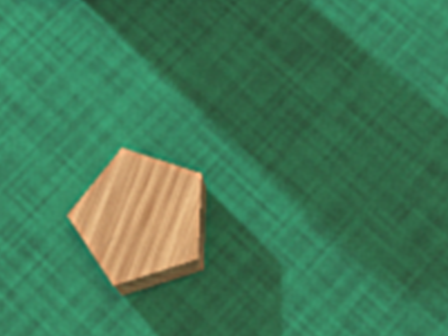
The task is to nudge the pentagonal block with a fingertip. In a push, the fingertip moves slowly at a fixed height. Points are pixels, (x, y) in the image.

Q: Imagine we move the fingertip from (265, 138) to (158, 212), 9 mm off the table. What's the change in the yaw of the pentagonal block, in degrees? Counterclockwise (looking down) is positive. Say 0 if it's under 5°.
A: 0
